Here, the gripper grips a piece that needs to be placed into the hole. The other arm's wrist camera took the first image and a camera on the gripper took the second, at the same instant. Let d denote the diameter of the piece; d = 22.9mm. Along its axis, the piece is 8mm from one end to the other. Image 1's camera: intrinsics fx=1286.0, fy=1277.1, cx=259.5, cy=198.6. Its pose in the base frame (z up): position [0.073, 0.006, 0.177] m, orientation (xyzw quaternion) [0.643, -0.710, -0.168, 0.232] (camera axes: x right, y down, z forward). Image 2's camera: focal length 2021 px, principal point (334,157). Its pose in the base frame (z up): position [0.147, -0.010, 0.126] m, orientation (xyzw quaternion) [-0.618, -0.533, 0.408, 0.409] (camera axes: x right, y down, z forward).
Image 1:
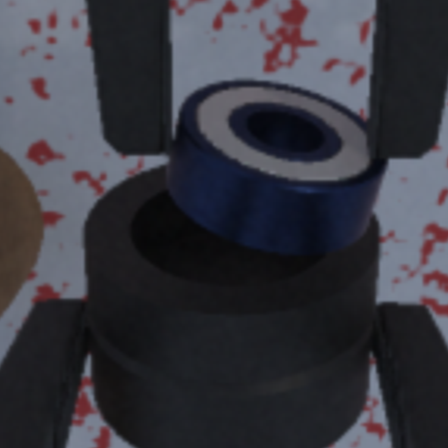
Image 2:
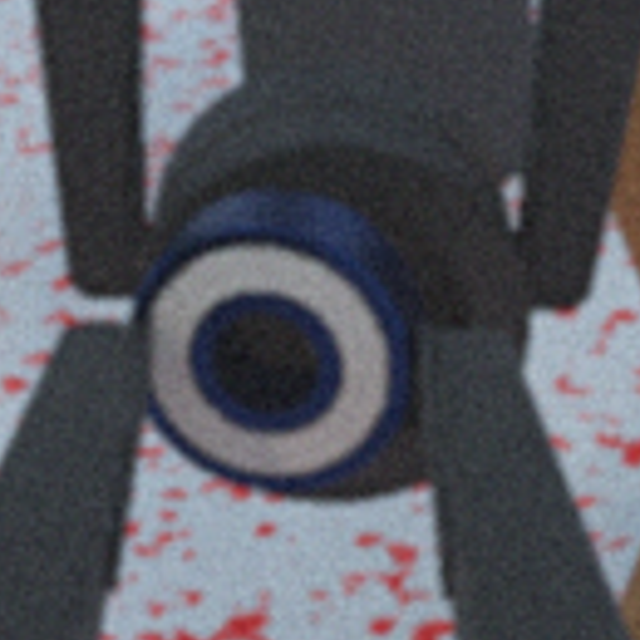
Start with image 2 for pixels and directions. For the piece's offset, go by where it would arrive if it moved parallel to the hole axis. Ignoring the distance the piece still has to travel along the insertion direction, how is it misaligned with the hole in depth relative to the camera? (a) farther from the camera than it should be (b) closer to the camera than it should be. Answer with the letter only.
b
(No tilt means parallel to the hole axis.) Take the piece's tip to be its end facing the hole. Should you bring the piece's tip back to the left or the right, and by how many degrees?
The left, 12°
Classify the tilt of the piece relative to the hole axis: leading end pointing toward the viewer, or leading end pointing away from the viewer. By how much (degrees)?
away, 1°
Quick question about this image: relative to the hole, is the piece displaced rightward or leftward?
It's displaced leftward.
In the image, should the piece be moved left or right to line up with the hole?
Right
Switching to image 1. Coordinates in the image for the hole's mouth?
(232,227)
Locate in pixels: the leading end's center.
(268,192)
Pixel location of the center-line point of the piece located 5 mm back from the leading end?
(279,154)
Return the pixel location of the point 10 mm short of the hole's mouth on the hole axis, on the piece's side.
(233,152)
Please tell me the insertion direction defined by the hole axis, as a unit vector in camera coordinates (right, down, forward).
[-0.02, 0.86, 0.52]
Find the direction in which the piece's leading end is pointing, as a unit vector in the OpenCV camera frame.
[-0.22, 0.83, 0.52]
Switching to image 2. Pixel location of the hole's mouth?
(332,330)
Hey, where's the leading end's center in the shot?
(287,322)
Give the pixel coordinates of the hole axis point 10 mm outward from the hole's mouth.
(333,384)
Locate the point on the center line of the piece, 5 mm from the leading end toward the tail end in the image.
(273,348)
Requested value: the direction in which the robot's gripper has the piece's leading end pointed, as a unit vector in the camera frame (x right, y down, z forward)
[0.19, -0.33, 0.92]
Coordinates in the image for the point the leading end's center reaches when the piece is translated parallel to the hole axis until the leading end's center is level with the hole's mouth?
(288,285)
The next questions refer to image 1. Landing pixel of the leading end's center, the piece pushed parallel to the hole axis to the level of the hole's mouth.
(266,247)
